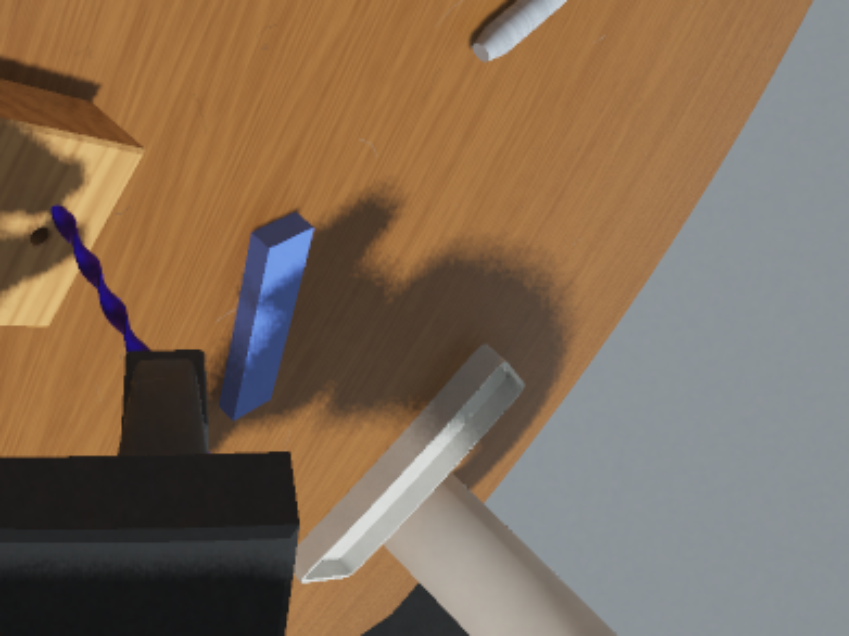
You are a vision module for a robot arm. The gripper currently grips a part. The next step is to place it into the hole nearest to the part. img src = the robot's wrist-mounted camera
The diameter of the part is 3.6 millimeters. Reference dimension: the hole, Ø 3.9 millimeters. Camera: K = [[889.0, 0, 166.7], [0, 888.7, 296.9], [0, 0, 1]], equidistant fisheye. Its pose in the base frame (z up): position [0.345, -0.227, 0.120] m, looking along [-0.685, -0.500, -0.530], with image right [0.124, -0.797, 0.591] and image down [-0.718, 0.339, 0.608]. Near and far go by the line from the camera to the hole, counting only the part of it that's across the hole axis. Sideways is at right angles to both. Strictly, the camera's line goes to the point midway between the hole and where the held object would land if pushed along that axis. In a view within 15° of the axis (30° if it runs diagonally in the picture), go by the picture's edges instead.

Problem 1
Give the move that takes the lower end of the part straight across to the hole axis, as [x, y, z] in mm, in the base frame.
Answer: [-7.2, 1.9, 0.0]
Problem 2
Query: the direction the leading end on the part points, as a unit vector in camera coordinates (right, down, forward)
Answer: [-0.48, -0.80, 0.37]
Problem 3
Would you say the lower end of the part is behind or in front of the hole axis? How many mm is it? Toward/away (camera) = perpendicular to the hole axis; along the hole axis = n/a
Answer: 5.0 mm in front
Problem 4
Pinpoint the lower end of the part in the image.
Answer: [58, 208]
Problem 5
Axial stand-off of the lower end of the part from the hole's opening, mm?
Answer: 2.2 mm
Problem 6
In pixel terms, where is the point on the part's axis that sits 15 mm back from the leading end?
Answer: [97, 279]
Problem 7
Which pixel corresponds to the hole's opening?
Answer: [40, 237]
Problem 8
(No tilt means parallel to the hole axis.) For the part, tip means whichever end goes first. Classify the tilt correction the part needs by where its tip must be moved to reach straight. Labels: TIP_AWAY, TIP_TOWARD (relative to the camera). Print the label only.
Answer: TIP_AWAY
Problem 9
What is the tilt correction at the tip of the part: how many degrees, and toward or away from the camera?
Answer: 10° away from the camera
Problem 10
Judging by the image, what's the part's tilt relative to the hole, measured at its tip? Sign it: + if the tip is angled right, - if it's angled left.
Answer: 12°
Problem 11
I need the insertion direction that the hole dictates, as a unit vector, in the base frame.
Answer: [0.00, 0.00, -1.00]
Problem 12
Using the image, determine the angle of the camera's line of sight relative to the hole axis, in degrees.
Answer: 50
